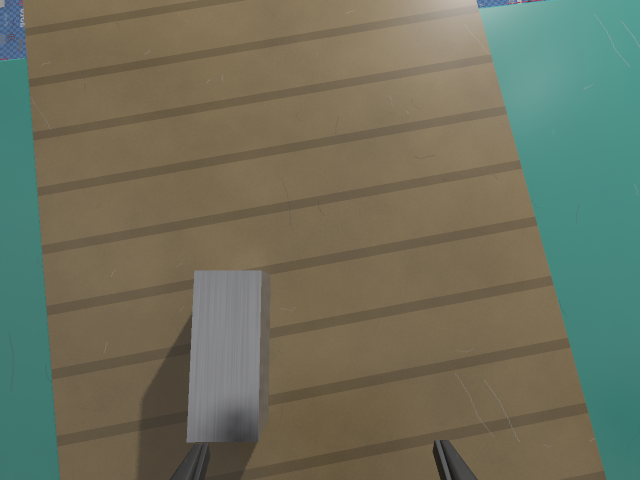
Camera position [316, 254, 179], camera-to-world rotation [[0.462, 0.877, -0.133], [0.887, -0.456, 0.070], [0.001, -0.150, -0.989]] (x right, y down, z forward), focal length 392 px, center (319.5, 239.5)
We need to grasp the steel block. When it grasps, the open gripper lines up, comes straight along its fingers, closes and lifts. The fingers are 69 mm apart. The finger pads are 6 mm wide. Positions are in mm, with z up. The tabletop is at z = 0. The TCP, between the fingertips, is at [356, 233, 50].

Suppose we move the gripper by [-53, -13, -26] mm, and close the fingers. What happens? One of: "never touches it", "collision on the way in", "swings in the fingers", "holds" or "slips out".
holds

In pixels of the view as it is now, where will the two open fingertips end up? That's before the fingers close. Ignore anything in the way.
[140, 309] and [317, 307]

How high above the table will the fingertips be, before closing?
24 mm

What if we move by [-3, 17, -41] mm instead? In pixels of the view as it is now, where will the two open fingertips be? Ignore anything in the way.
[270, 383] and [436, 381]
